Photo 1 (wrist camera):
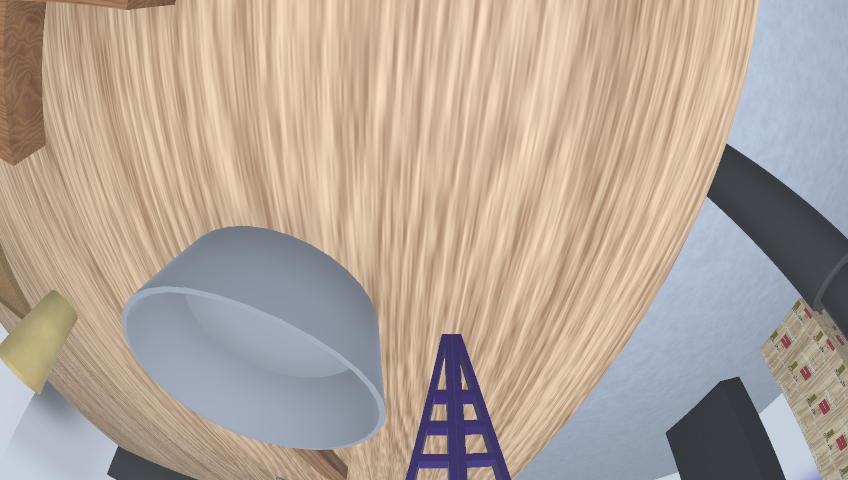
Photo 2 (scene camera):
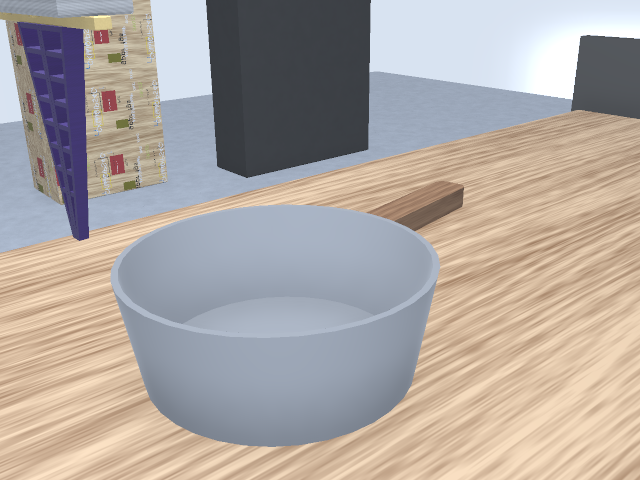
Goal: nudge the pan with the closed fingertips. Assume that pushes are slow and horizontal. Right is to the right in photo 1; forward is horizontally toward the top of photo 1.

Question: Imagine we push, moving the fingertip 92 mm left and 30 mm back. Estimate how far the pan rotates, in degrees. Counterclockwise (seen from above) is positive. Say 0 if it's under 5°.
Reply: 10

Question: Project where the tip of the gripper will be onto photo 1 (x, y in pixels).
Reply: (268, 365)

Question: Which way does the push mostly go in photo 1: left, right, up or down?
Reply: left

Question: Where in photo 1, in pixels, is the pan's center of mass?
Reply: (266, 345)

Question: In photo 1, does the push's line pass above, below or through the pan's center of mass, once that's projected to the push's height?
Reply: Above it

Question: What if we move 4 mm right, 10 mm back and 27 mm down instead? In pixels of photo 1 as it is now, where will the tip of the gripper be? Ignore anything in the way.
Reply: (456, 308)

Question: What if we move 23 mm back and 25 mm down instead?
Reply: (447, 328)

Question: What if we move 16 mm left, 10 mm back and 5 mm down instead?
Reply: (414, 342)

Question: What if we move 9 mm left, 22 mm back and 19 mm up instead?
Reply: (427, 403)

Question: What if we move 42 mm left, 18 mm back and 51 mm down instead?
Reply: (371, 285)

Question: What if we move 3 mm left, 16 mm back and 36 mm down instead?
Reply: (441, 303)
